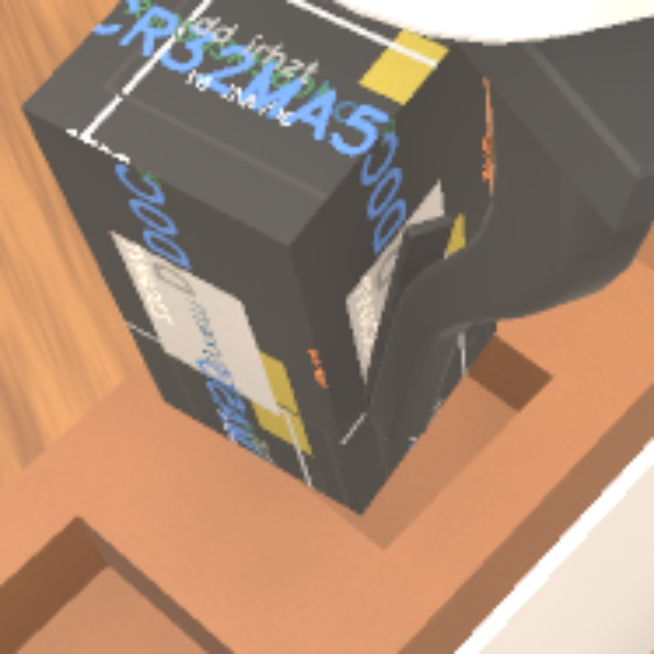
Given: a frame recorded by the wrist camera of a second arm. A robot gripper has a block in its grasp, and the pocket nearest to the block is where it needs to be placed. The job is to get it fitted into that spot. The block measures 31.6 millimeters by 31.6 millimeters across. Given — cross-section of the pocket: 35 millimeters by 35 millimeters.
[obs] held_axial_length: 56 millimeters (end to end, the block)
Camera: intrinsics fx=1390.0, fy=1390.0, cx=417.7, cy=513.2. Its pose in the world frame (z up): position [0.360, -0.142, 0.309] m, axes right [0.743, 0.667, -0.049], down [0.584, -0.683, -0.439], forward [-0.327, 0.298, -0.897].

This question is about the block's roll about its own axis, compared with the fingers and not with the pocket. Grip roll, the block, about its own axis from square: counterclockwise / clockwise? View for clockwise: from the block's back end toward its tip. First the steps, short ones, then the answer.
Across its tip, its midline runs from [260, 457] to [397, 279]
Square in the fingers, that would run from [225, 424] to [433, 309]
So it's rolled about 26° counterclockwise
So: Counterclockwise
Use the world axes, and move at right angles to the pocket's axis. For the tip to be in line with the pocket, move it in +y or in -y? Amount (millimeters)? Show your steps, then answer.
Move right ≈ 5.5 mm, along [0.62, 0.78, 0.00]
Move away from the camera ≈ 1.9 mm, along [-0.78, 0.62, 0.00]
y: 5.5 × 0.78 + 1.9 × 0.62 = 5.5 mm
So: +y, 5.5 mm
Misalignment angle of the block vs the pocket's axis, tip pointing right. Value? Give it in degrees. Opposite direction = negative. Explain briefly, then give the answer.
Tip at [330, 366]
50 mm back along its center line: [263, 103]
If it were straight, that would be at [277, 96]
The difference has a component of 15.5 px left
At about 10.11 px/mm, that's 15.5 / 10.11 = 1.5 mm
Its back end leans asin(1.5 / 50) = 2° that way, so its tip points right
So: 2
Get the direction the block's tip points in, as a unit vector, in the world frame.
[0.01, 0.03, -1.00]
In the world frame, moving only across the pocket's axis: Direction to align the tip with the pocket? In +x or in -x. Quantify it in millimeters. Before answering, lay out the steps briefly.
Move right ≈ 5.5 mm, along [0.62, 0.78, 0.00]
Move away from the camera ≈ 1.9 mm, along [-0.78, 0.62, 0.00]
x: 5.5 × 0.62 + 1.9 × -0.78 = 1.9 mm
So: +x, 1.9 mm
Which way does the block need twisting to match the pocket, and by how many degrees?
Clockwise, 8°
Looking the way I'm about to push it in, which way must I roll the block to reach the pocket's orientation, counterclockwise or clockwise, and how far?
Clockwise, 8°.
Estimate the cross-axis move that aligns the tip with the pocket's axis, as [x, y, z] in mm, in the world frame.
[2.0, 5.5, 0.0]
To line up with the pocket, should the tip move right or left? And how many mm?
Right, 5.5 mm
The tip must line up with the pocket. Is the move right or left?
Right
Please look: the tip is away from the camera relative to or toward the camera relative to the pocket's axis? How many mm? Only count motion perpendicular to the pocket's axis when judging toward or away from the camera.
Toward, 1.9 mm
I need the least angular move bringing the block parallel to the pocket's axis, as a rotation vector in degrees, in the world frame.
[-2, 1, 0]
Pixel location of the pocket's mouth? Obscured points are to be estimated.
[376, 389]
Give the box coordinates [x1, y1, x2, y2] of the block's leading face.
[164, 231, 497, 516]
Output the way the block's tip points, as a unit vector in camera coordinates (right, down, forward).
[0.08, 0.43, 0.90]
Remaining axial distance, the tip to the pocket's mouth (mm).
10.7 mm
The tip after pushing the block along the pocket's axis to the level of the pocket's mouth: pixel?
[339, 407]
